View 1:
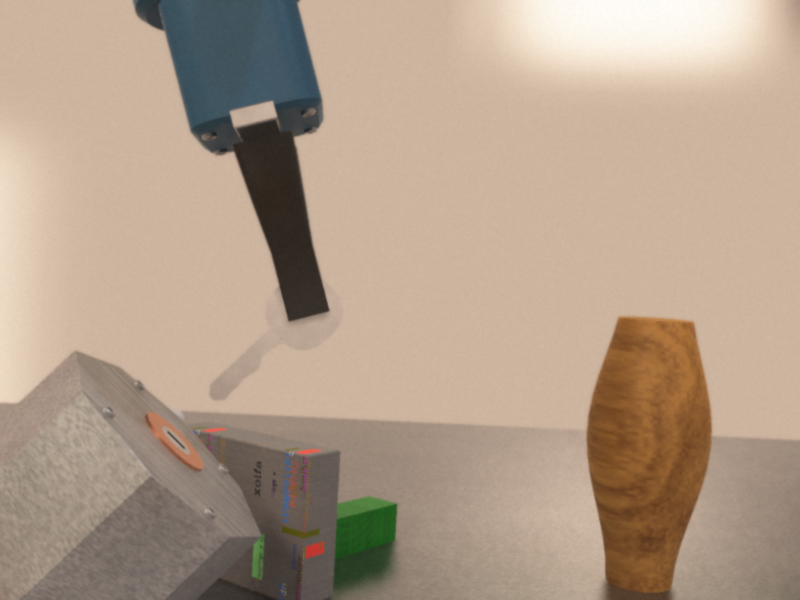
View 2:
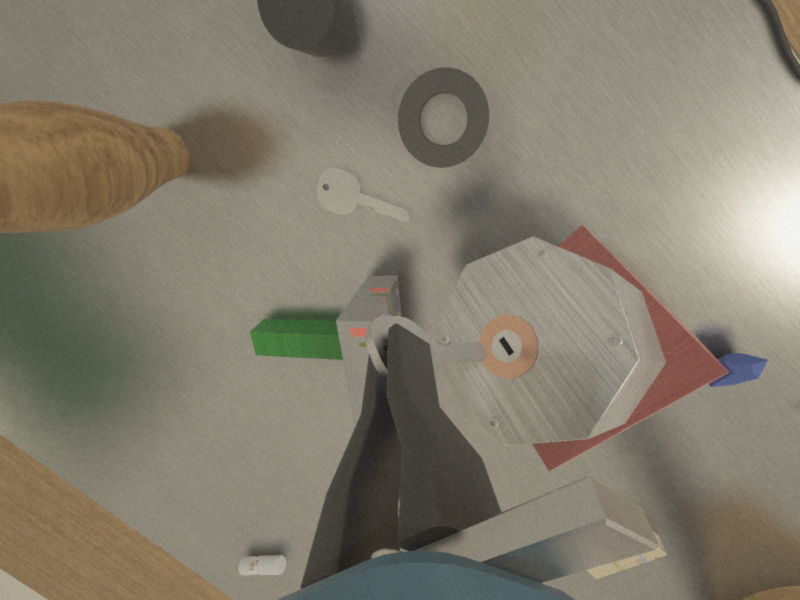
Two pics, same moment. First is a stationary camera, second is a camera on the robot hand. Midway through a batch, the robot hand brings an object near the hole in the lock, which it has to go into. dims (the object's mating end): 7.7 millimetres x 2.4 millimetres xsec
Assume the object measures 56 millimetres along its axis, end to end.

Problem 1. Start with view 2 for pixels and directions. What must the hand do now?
Swing the object's back end 3 degrees up in the image and 4 degrees toward the camera, pivoting on its leading end. Roll it 4 degrees counterclockwise, as seen from its back end. Shift the object 2.7 mm up in the image. Then push it straight in.
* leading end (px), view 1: (211, 398)
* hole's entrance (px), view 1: (176, 440)
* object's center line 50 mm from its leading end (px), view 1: (316, 299)
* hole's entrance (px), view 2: (506, 346)
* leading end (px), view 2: (483, 350)
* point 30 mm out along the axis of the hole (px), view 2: (469, 342)
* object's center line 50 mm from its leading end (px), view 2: (389, 352)
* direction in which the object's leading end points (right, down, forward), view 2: [0.72, 0.08, 0.69]
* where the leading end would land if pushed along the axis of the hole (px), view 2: (505, 352)
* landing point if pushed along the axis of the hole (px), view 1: (172, 435)
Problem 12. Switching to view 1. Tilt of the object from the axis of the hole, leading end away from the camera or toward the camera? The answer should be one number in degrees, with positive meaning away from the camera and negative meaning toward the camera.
-5
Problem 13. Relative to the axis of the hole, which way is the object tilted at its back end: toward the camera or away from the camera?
away
